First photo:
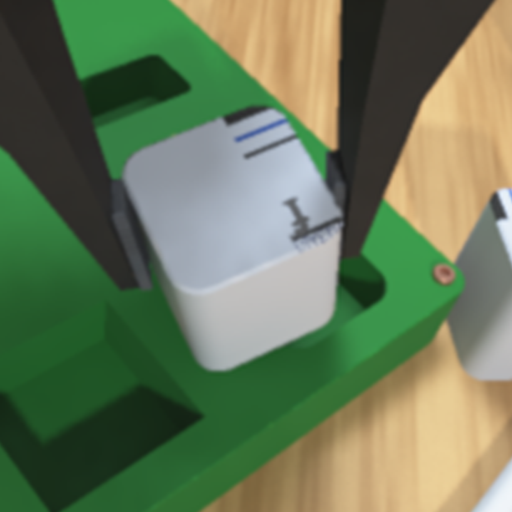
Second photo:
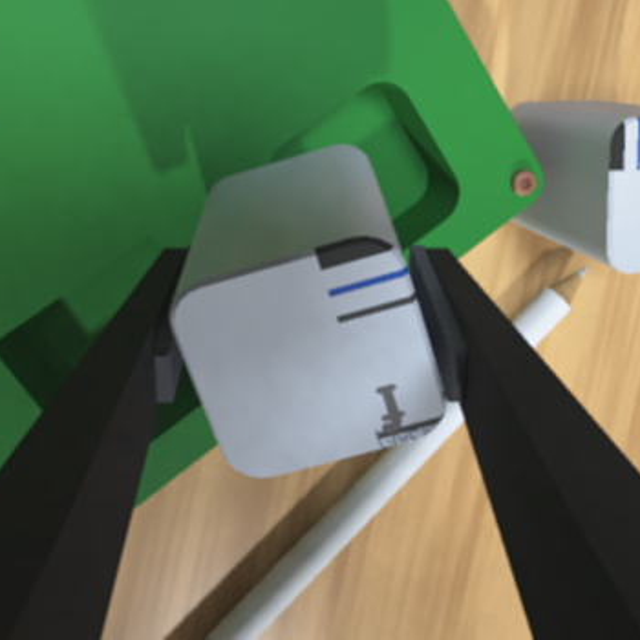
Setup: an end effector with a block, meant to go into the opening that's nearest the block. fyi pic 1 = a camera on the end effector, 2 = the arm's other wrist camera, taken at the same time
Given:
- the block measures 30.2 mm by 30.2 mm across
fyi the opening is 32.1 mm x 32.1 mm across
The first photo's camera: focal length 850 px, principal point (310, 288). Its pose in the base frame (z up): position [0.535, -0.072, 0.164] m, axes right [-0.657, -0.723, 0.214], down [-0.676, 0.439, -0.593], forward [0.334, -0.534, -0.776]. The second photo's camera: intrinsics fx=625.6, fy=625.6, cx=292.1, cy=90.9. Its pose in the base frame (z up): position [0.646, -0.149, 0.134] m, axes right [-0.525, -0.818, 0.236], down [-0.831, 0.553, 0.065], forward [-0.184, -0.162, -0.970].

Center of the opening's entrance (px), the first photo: (298, 271)
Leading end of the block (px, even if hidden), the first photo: (243, 286)
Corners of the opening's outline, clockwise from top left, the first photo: (195, 253), (303, 196), (398, 289), (292, 358)
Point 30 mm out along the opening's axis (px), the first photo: (330, 175)
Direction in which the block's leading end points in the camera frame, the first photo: [-0.01, 0.43, 0.90]
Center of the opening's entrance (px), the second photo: (367, 183)
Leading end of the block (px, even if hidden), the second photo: (305, 235)
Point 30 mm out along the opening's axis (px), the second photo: (439, 225)
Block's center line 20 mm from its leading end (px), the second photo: (307, 295)
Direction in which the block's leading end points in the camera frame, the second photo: [0.00, -0.23, 0.97]
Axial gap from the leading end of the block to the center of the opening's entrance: 5.0 mm
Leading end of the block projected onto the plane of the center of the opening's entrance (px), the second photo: (298, 227)
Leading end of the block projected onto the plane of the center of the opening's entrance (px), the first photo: (240, 301)

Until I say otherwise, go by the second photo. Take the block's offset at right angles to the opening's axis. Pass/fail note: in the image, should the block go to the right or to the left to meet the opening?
To the right

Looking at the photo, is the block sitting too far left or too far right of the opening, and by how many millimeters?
Too far left, 13.9 mm

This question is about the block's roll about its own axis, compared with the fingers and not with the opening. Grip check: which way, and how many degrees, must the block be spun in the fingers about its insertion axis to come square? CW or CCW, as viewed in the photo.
CW 17.4°

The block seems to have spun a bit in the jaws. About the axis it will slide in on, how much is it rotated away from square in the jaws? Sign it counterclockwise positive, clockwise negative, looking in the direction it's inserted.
17.4°

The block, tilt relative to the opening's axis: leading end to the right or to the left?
Right

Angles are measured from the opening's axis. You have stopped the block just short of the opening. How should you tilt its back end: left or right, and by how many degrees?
Right, 13.4°

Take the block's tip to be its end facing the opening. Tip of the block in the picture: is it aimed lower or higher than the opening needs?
higher

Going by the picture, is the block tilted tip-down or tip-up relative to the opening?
tip-up

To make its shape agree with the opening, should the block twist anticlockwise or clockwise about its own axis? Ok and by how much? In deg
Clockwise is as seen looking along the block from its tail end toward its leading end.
14.1° anticlockwise

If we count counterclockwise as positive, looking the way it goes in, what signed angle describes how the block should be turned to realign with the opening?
14.1°

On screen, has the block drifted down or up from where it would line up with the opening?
Down

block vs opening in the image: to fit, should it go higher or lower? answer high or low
high

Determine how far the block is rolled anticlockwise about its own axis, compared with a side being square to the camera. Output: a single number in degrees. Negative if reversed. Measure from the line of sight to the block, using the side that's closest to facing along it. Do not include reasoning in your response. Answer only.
14.9
